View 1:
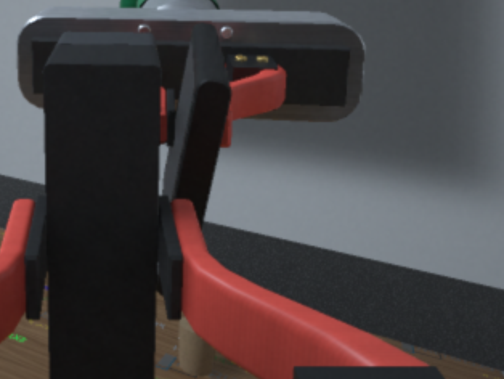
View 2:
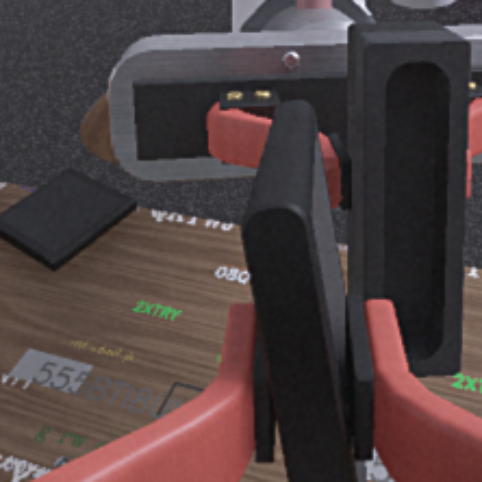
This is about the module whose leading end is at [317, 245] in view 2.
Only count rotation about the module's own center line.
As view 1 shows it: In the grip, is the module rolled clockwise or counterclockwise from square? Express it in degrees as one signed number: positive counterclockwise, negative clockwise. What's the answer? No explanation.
-9
